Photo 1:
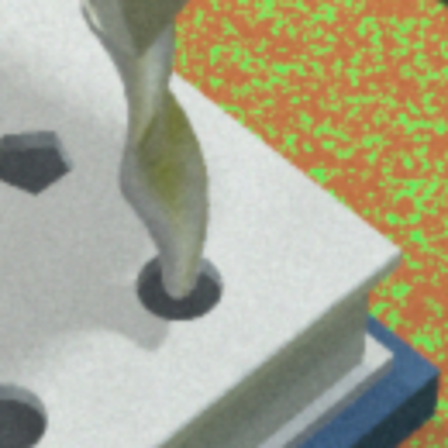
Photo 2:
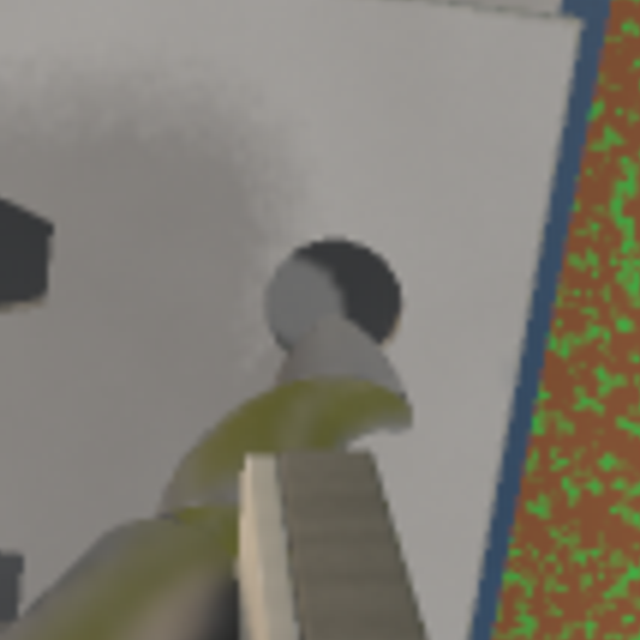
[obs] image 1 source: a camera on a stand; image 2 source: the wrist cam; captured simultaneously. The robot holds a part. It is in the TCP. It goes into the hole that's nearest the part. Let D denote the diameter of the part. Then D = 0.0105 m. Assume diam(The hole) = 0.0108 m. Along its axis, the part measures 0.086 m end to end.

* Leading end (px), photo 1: (180, 267)
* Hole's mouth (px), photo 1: (179, 285)
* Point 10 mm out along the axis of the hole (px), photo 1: (180, 233)
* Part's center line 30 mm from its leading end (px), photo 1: (142, 76)
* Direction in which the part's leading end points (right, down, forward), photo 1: [0.15, 0.82, 0.55]
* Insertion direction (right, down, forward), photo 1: [0.00, 0.75, 0.66]
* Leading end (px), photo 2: (362, 374)
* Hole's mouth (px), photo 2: (333, 306)
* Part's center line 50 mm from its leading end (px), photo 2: (153, 622)
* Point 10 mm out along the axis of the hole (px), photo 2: (329, 341)
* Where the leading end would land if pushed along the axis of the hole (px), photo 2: (364, 343)
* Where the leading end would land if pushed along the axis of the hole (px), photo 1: (180, 311)
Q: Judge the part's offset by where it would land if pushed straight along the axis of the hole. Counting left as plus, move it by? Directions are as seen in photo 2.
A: 3 mm
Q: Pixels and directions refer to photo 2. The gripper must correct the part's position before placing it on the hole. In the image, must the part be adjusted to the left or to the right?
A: To the left
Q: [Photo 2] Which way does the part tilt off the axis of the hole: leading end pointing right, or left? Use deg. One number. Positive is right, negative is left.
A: 12
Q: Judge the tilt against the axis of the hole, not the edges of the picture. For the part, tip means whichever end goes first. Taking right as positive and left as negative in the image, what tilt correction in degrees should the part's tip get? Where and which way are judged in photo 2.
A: -12°
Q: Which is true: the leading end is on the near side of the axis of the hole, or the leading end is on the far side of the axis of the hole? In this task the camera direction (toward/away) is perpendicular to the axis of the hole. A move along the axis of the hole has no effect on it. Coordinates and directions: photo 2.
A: Far side
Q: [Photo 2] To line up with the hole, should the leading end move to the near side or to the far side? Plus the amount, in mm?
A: Near side, 3 mm
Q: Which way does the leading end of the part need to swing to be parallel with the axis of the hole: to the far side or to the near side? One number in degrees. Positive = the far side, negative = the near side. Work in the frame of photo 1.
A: 8
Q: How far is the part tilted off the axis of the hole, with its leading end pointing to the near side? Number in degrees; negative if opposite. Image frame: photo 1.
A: 8
